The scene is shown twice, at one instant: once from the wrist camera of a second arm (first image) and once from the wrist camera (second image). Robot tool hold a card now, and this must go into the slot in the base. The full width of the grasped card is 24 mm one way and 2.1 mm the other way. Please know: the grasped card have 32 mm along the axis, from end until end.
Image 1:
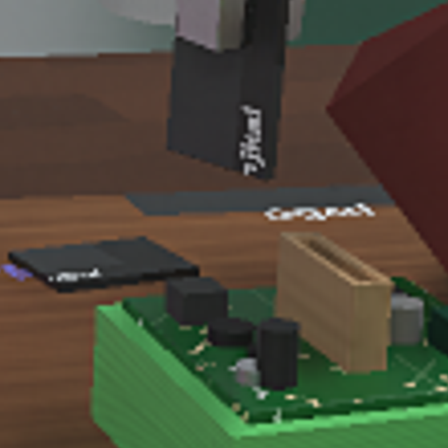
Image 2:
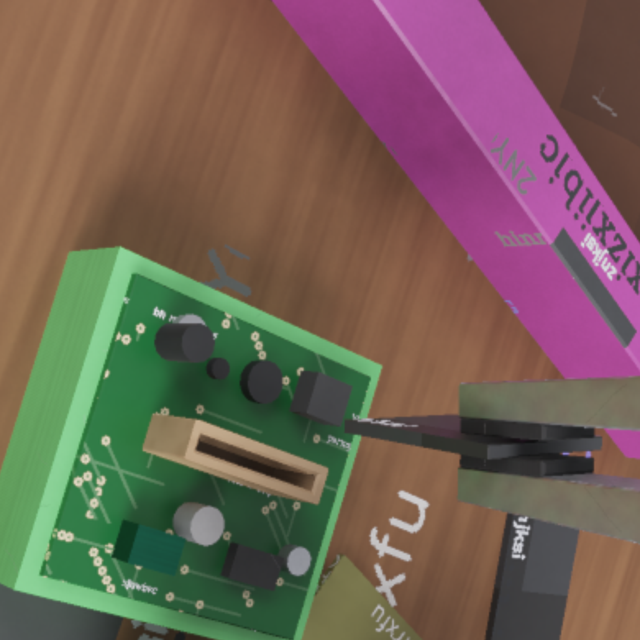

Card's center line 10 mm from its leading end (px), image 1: (223, 103)
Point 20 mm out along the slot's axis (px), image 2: (334, 477)
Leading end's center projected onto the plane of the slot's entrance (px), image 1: (214, 232)
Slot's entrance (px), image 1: (334, 256)
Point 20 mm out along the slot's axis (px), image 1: (342, 132)
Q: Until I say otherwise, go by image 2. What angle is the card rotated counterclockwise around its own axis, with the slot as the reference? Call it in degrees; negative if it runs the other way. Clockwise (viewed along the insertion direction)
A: 20
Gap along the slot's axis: 11 mm
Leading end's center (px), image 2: (400, 423)
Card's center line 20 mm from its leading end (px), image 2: (487, 437)
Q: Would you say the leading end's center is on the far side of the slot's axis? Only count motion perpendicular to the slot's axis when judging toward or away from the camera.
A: Yes
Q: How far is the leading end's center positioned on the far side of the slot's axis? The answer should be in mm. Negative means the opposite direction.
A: 19
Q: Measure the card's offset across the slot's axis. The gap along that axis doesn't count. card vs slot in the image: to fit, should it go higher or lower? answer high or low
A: low
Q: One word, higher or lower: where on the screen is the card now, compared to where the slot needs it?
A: higher
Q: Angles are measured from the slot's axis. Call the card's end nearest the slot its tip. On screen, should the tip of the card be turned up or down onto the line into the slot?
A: down
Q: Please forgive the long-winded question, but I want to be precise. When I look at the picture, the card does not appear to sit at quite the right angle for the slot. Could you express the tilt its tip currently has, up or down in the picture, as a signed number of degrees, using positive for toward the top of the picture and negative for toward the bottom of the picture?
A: +2°
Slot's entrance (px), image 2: (259, 463)
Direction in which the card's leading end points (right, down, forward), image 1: [-0.09, 0.99, 0.13]
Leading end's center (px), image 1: (218, 164)
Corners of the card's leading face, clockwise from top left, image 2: (343, 419), (453, 414), (452, 426), (343, 432)
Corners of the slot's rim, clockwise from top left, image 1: (293, 235), (310, 234), (377, 279), (360, 280)
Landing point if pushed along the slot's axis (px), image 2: (357, 418)
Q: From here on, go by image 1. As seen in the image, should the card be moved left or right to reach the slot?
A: Right
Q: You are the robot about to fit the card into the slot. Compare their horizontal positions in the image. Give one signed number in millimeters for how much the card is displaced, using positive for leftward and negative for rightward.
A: +19 mm
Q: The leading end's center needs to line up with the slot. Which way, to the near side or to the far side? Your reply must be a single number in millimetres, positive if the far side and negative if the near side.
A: -10
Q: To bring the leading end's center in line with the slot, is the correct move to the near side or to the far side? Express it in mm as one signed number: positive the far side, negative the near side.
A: -10
